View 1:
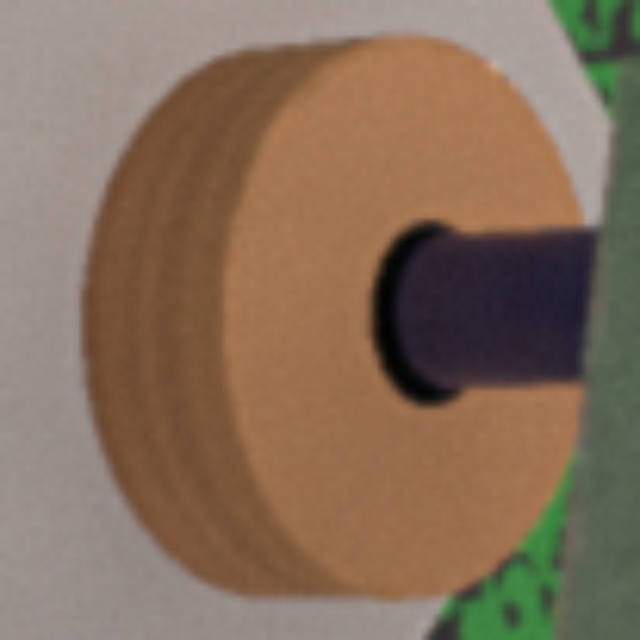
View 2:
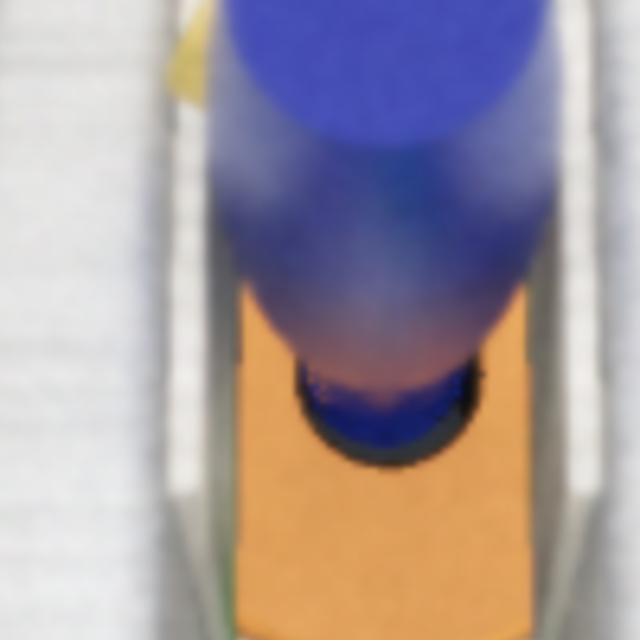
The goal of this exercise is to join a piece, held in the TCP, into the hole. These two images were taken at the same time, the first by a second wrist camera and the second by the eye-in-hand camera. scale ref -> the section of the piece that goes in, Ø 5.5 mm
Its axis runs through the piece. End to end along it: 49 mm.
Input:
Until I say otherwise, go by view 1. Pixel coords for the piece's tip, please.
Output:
[447, 311]

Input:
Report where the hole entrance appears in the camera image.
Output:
[432, 313]

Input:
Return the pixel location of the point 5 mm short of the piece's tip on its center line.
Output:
[559, 306]

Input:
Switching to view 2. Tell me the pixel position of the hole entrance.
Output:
[389, 373]

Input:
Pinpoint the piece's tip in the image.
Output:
[383, 368]

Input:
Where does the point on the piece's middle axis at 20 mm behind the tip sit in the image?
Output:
[384, 255]

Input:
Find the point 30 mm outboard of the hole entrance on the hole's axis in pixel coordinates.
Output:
[390, 188]

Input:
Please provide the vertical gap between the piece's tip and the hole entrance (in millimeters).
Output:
1

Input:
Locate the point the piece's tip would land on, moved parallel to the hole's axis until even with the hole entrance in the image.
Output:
[383, 372]

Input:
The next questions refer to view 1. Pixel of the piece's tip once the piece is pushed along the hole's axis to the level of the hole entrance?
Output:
[428, 311]

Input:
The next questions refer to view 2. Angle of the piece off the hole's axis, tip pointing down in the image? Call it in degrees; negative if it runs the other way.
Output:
0

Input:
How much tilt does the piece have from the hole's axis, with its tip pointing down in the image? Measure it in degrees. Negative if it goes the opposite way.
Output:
0
